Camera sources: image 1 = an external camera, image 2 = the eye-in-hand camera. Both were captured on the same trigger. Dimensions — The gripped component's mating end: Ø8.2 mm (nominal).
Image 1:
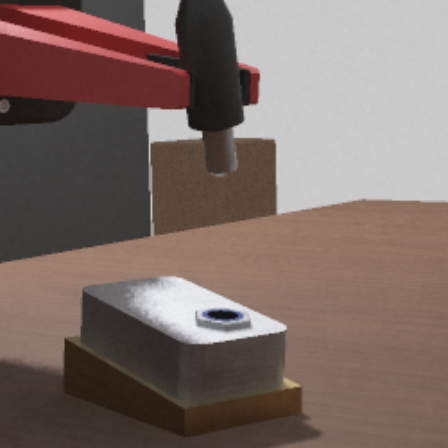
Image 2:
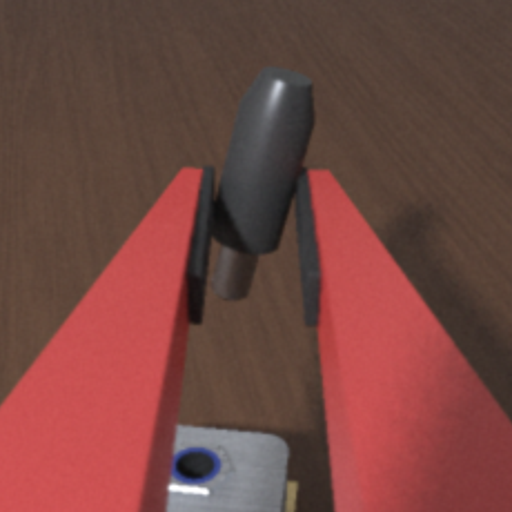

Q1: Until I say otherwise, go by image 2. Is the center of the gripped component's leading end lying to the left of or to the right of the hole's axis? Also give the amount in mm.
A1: Right, 7.8 mm

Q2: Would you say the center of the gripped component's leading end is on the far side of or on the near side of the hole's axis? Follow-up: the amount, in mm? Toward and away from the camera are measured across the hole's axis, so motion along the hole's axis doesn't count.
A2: Far side, 4.7 mm

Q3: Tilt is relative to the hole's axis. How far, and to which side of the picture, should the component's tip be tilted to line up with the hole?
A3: 13.1° to the right

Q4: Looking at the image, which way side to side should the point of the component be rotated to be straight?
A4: Right

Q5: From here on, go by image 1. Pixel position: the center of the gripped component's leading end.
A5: (222, 172)

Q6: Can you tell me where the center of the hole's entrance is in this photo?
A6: (222, 315)

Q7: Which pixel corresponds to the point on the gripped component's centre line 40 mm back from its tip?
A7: (204, 24)

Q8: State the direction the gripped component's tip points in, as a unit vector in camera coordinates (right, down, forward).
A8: [0.10, 0.93, 0.36]

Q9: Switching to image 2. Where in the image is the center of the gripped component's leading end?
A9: (228, 293)

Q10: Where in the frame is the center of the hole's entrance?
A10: (195, 465)

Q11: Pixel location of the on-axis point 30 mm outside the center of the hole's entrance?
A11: (192, 354)

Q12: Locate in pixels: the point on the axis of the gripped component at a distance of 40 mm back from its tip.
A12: (276, 116)

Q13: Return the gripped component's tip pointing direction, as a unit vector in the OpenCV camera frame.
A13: [-0.24, 0.88, 0.42]

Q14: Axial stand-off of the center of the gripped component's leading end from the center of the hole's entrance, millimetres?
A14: 41.8 mm

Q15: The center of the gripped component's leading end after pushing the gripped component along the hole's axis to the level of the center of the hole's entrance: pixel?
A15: (229, 449)

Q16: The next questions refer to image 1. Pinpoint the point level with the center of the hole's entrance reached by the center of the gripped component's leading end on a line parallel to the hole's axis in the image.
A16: (214, 324)

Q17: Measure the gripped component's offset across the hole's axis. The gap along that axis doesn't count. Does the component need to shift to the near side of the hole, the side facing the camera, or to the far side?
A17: far

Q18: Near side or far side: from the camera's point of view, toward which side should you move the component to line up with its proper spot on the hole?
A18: Far side
